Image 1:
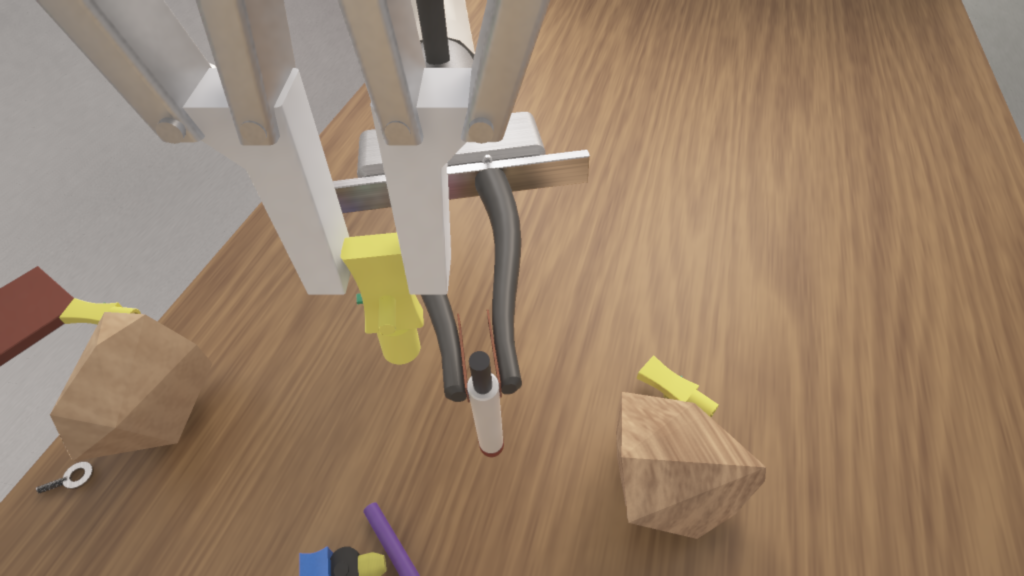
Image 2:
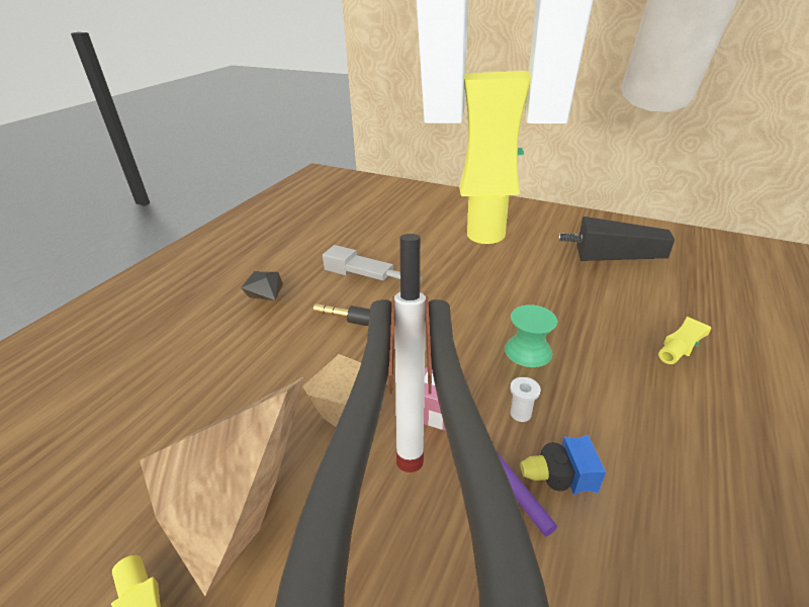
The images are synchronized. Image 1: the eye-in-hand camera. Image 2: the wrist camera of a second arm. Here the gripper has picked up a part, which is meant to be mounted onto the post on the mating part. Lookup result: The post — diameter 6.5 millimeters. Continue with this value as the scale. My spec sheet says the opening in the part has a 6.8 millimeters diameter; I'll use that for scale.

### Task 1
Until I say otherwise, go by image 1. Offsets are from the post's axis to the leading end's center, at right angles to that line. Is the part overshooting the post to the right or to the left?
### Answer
left
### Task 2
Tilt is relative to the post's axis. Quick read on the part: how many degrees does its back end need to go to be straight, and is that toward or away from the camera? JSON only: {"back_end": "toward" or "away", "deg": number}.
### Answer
{"back_end": "toward", "deg": 9.6}
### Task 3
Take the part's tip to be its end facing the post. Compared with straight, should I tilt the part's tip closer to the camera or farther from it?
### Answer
Farther from the camera.
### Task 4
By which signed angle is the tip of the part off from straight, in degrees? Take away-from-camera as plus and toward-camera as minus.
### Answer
-9.6°
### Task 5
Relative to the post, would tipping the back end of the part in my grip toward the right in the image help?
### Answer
No
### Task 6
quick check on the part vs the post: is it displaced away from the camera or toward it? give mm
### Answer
away from the camera, 10 mm
